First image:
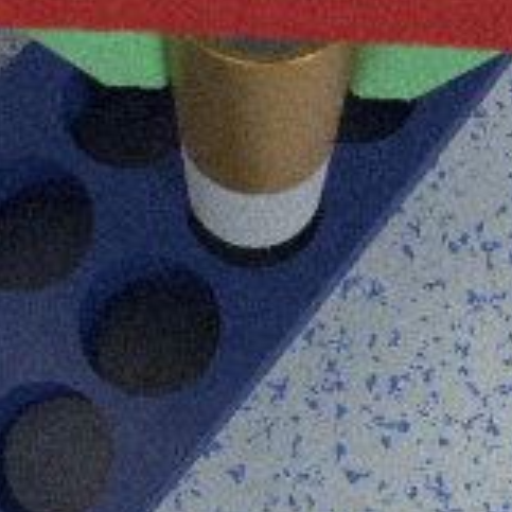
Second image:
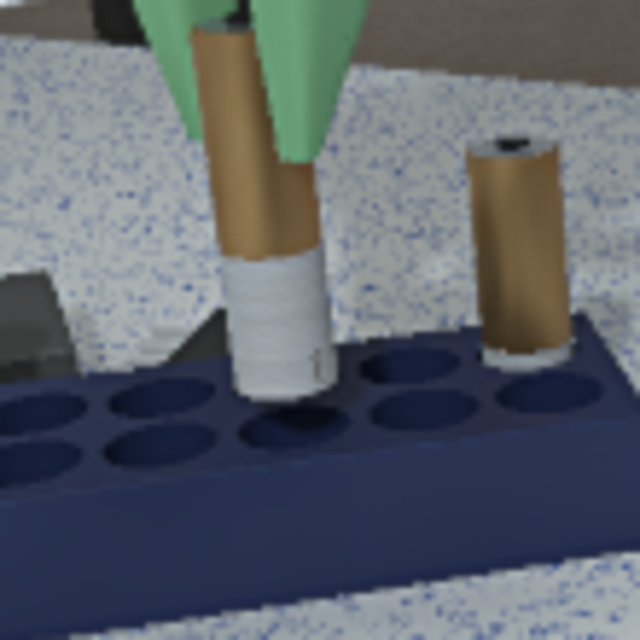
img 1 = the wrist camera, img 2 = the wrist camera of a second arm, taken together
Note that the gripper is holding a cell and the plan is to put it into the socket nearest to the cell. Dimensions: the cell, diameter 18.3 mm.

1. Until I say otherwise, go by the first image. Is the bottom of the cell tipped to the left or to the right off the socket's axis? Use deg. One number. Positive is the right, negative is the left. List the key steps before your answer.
Bottom at (254, 183)
30 mm back along its center line: (258, 107)
If it were straight, that would be at (258, 108)
The difference has a component of 0.2 px to the right
At about 8.92 px/mm, that's 0.2 / 8.92 = 0.0 mm
Its top leans asin(0.0 / 30) = 0° that way
Final answer: 0
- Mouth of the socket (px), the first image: (254, 199)
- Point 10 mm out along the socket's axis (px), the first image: (255, 179)
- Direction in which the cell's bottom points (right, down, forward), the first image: [0.02, 0.25, 0.97]
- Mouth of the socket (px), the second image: (294, 426)
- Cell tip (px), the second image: (287, 382)
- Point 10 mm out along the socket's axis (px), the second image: (287, 375)
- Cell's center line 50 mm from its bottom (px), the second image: (254, 109)
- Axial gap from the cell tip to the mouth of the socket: 8.8 mm
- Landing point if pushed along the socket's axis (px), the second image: (293, 427)
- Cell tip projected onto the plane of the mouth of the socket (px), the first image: (253, 200)
